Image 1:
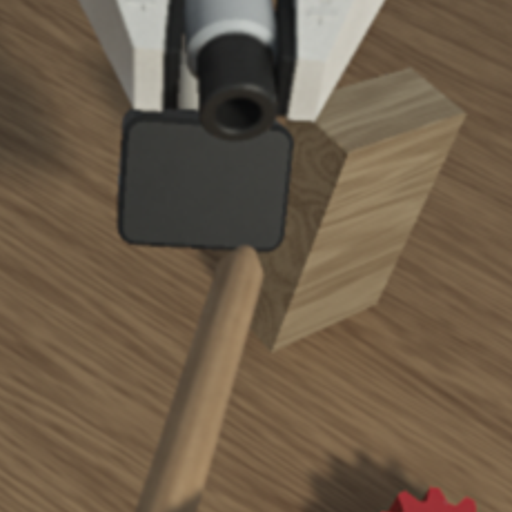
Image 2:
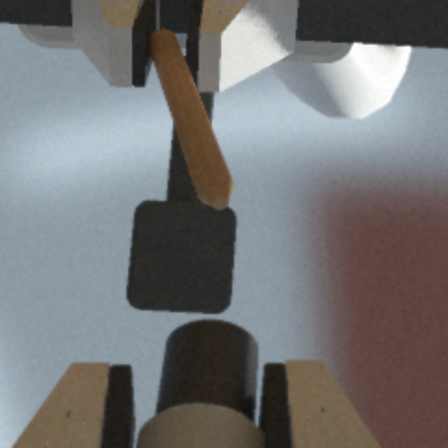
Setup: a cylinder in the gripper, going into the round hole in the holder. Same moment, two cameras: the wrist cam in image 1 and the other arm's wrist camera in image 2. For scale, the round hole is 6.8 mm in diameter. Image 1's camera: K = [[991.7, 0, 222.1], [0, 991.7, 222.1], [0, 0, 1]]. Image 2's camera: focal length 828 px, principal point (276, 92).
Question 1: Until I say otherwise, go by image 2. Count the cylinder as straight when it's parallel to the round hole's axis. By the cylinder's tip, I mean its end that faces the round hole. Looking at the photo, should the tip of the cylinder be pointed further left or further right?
It should be pointed further left.
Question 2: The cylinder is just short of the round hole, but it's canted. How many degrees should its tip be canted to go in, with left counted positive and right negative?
+17°
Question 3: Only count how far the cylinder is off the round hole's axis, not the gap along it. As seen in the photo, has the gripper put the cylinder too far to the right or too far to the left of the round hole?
It has put it too far to the left.
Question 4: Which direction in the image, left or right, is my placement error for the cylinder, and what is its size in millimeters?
Left, 1 mm
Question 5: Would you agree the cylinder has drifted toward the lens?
No
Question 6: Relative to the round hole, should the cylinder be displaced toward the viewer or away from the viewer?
Toward the viewer
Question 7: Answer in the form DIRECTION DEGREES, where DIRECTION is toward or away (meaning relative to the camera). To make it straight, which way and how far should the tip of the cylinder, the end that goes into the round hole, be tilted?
away 7
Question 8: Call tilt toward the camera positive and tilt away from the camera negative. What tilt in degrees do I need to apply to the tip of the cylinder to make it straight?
-7°
